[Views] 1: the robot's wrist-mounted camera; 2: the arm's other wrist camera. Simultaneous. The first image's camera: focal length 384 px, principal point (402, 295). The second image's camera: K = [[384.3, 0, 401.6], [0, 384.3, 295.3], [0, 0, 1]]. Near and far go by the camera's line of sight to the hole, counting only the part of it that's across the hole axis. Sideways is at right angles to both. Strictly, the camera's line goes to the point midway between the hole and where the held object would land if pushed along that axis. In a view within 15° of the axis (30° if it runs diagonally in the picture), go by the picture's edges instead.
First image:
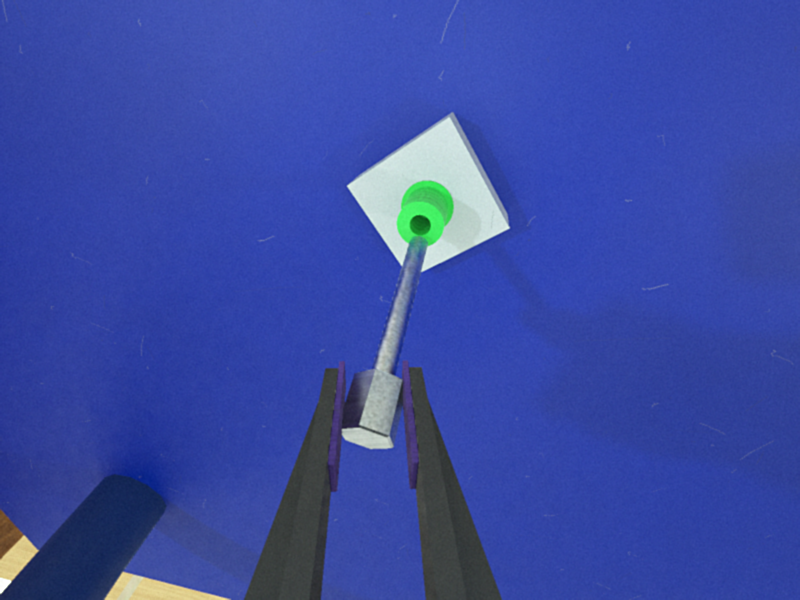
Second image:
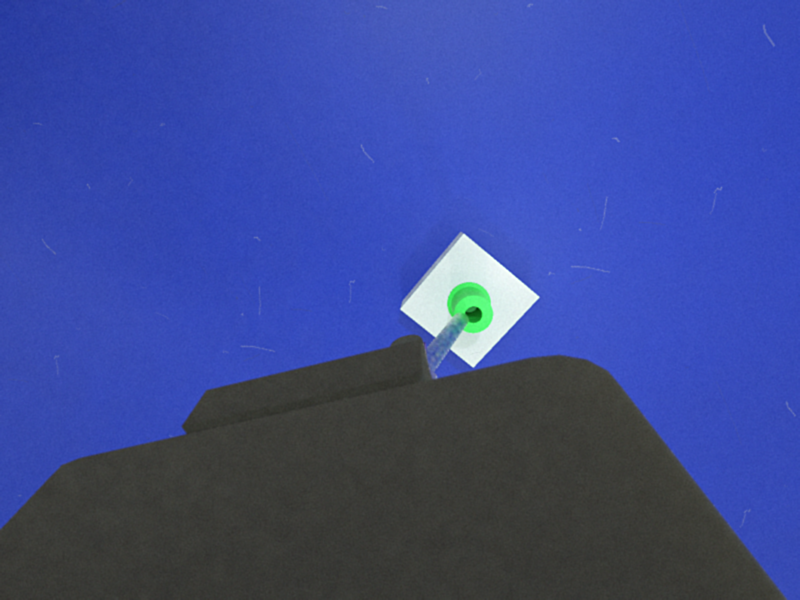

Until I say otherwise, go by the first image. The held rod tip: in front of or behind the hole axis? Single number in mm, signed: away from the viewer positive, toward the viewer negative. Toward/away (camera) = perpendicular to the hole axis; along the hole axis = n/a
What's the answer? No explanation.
6
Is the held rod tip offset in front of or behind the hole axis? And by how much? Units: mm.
behind, 6 mm
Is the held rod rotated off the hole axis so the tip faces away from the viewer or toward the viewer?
toward
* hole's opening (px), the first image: (420, 225)
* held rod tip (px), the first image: (418, 243)
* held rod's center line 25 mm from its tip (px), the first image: (404, 296)
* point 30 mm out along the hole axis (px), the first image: (405, 262)
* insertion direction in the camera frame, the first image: [0.18, -0.51, 0.84]
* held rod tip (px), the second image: (460, 319)
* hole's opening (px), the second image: (473, 314)
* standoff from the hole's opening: 2 mm
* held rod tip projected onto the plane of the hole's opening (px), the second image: (460, 318)
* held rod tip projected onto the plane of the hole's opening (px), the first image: (419, 240)
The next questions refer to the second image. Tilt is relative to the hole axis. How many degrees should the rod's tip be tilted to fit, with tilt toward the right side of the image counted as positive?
-19°
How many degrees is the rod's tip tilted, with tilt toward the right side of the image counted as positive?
19°
